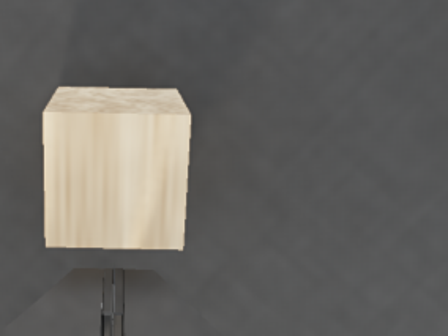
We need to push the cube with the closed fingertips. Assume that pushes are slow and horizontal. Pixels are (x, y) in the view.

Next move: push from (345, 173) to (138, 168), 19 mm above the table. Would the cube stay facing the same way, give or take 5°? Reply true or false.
true

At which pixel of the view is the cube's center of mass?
(116, 162)
